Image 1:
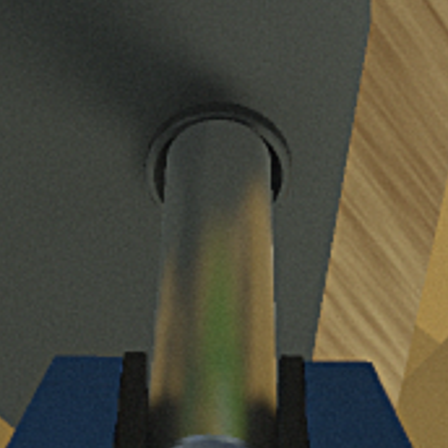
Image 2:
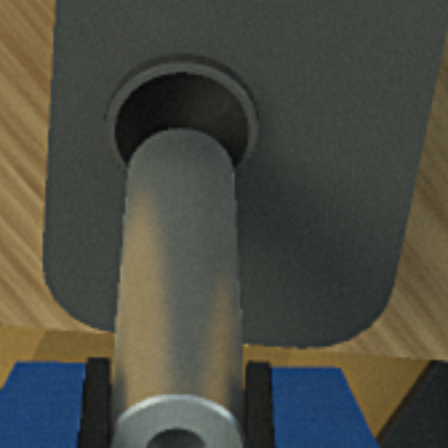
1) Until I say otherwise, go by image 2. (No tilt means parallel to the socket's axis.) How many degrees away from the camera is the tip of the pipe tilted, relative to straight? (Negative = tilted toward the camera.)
2°
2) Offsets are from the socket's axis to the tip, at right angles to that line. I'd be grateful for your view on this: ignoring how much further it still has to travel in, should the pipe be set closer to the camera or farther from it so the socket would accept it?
closer
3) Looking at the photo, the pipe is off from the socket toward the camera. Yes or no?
No
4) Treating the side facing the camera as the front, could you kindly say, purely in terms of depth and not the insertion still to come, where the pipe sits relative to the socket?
Behind it
